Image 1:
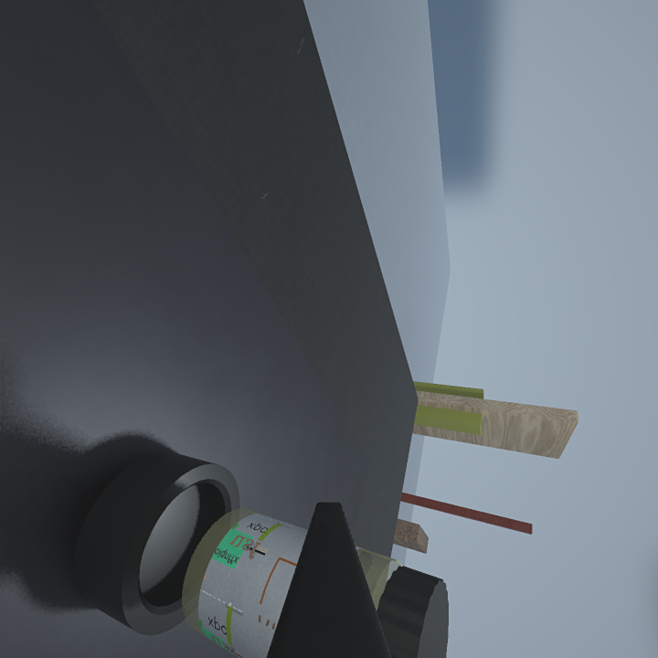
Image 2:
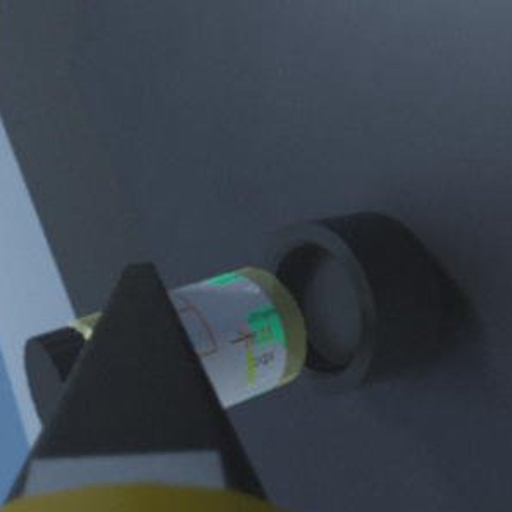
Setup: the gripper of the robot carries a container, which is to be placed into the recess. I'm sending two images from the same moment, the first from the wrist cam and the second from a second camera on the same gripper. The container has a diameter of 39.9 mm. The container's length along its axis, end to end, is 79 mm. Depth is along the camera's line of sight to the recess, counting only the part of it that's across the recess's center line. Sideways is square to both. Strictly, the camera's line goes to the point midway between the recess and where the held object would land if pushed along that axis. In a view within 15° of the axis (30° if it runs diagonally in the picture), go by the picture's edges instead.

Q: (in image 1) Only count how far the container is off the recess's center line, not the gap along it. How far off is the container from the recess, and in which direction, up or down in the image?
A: 2.8 mm down
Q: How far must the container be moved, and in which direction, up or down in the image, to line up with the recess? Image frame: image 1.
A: 2.8 mm up
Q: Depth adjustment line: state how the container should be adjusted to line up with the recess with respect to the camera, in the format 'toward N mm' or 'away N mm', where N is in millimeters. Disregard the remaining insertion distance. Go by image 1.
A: away 2.9 mm
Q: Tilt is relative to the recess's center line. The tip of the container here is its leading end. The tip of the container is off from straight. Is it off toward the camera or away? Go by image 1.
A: away
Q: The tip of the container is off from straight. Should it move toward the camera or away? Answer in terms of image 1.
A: toward
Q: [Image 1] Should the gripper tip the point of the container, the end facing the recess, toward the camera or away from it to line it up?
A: Toward the camera
